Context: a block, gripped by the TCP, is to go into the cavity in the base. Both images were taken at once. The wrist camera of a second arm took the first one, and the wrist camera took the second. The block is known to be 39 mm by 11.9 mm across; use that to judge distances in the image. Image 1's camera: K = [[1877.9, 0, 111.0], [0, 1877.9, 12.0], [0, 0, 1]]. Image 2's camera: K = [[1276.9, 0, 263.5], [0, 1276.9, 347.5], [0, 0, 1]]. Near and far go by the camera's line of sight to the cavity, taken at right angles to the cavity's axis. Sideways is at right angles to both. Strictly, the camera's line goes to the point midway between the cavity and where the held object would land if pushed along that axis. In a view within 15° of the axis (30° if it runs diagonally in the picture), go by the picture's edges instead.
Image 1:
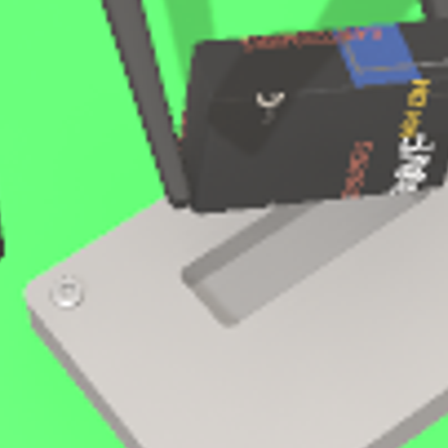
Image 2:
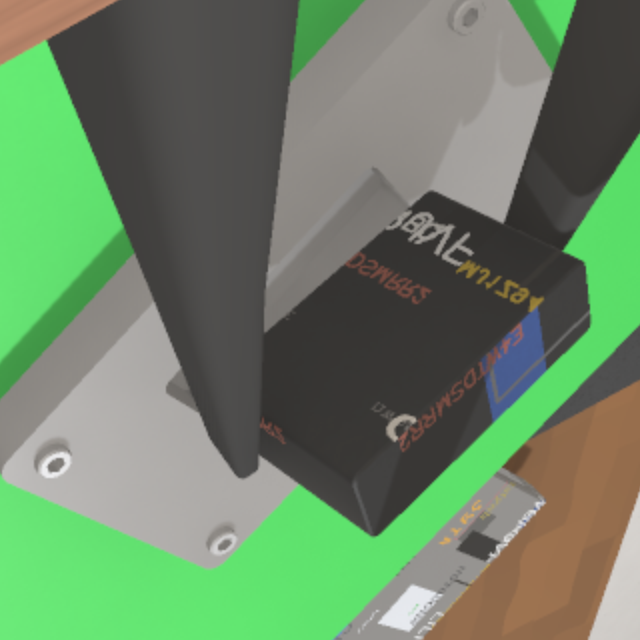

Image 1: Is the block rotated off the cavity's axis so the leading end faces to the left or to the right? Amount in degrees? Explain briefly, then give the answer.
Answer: Leading end at (309, 171)
20 mm back along its center line: (331, 77)
If it were straight, that would be at (309, 89)
The difference has a component of 22.5 px to the right
At about 7.17 px/mm, that's 22.5 / 7.17 = 3.1 mm
Its back end leans asin(3.1 / 20) = 9° that way, so its leading end points to the left
Answer: left, 9 degrees
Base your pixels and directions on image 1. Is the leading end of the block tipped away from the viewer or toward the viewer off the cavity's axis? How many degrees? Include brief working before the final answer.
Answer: Leading end at (309, 171)
20 mm back along its center line: (331, 77)
If it were straight, that would be at (309, 89)
The difference has a component of 13.8 px away from the viewer
At about 5.63 px/mm, that's 13.8 / 5.63 = 2.5 mm
Its back end leans asin(2.5 / 20) = 7° that way, so its leading end points toward the viewer
Answer: toward, 7 degrees
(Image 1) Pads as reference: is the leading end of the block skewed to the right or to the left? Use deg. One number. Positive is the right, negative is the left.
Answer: -11
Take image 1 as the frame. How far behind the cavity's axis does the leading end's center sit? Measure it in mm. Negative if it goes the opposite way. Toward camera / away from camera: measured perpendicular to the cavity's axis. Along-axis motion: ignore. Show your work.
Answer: Image 1: leading end at (309, 171), cavity at (306, 232)
Image 2: leading end at (335, 311), cavity at (289, 297)
Let g be the gap along the axis, d the offset away from image 1's camera, and s the offset to the right in image 1
s ≈ 0.5 mm
In image 1 it looks 8.8 mm out along the axis: 0.55 g + 0.84 d = 8.8
In image 2 it looks 5.3 mm out along the axis: 0.78 g - 0.52 d + 0.36 s = 5.3
Solving: g = 9.4 mm, d = 4.3 mm
Answer: +4.3
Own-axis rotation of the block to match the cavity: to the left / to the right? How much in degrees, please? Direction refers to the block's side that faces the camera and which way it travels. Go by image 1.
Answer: right, 23 degrees
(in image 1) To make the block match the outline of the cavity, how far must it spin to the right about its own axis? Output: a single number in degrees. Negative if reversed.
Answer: +23
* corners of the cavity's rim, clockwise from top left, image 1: (175, 272), (381, 139), (434, 192), (226, 331)
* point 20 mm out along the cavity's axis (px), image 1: (306, 154)
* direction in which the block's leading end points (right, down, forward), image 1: [-0.08, 0.72, 0.69]
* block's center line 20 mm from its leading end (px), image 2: (455, 382)
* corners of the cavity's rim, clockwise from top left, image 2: (372, 162), (413, 208), (213, 421), (160, 390)
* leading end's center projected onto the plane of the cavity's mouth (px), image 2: (293, 270)
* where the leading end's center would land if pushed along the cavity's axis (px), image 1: (309, 208)
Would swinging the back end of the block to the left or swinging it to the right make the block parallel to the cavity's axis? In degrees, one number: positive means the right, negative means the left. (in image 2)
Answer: -11
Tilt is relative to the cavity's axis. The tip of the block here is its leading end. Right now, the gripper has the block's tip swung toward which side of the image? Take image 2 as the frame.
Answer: Left
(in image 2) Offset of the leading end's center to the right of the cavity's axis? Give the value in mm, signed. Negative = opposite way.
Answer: +2.9
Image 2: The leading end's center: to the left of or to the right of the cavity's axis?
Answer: right
